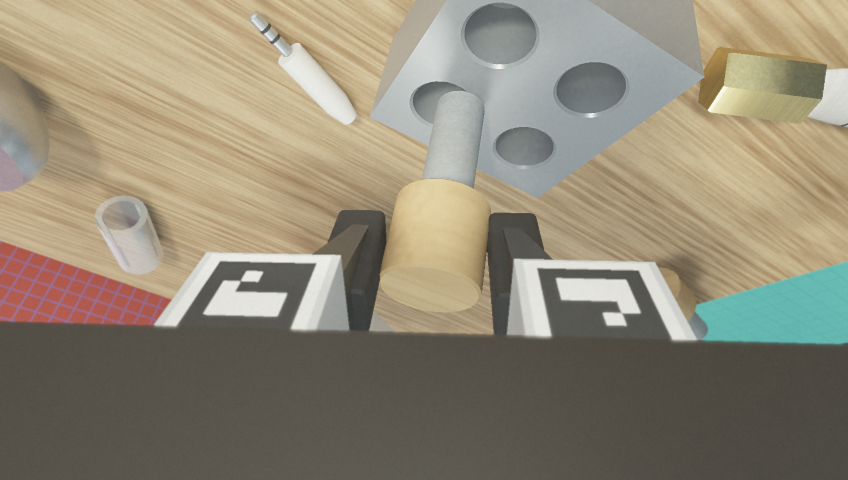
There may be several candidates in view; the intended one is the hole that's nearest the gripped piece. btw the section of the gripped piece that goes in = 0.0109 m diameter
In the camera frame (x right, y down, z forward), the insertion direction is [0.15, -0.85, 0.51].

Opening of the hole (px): (442, 107)
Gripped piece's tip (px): (460, 109)
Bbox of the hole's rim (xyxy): [412, 83, 472, 128]
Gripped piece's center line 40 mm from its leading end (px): (434, 261)
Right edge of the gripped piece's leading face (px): (484, 113)
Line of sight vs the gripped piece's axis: 45 degrees
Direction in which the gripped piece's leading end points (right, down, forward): [0.15, -0.85, 0.51]
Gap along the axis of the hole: 2 mm
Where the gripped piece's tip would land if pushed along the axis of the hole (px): (461, 103)
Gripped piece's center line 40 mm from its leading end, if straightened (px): (434, 261)
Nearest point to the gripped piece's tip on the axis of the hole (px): (441, 112)
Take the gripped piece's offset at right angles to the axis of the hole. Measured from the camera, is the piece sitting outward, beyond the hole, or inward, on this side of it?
Inward
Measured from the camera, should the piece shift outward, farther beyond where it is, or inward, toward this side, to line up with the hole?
Outward
